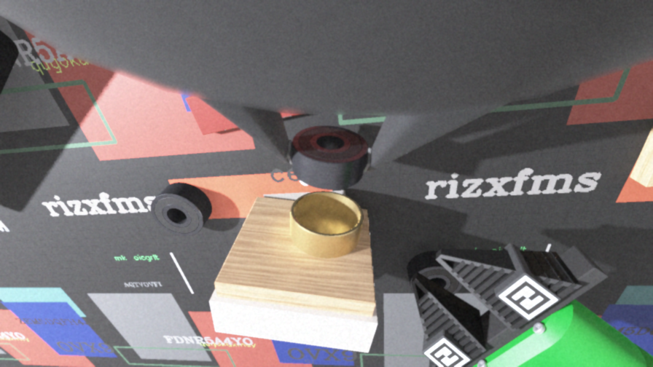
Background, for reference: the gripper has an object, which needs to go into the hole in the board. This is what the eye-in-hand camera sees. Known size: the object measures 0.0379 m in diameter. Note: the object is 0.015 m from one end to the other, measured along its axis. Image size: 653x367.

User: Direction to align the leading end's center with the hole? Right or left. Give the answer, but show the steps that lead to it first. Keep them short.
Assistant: Leading end at (327,167), hole at (327,210)
Gap along the axis ≈ 28.7 mm
Pushed straight in, it lands at (323,210)
Its miss has a component of 4.1 px left
Scale that way ≈ 1.71 px/mm
Offset = 4.1 / 1.71 = 2.4 mm
Answer: Right
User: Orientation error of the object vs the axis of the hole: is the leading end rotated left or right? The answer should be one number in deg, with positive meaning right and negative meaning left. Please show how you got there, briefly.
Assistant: Leading end at (327,167)
10 mm back along its center line: (329,151)
If it were straight, that would be at (329,150)
The difference has a component of 0.1 px left
At about 1.95 px/mm, that's 0.1 / 1.95 = 0.1 mm
Its back end leans asin(0.1 / 10) = 1° that way, so its leading end points right
Answer: 1
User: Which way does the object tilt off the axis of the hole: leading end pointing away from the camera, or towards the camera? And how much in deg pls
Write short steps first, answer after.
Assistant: Leading end at (327,167)
10 mm back along its center line: (329,151)
If it were straight, that would be at (329,150)
The difference has a component of 0.8 px towards the camera
At about 0.85 px/mm, that's 0.8 / 0.85 = 0.9 mm
Its back end leans asin(0.9 / 10) = 5° that way, so its leading end points away from the camera
Answer: 5° away
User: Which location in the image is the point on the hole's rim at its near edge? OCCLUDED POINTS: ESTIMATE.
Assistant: (325,232)
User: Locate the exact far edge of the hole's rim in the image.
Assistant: (329,192)
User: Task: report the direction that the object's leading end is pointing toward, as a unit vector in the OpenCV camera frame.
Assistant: [-0.07, 0.79, 0.60]
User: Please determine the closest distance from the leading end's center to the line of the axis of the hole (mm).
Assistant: 2.4
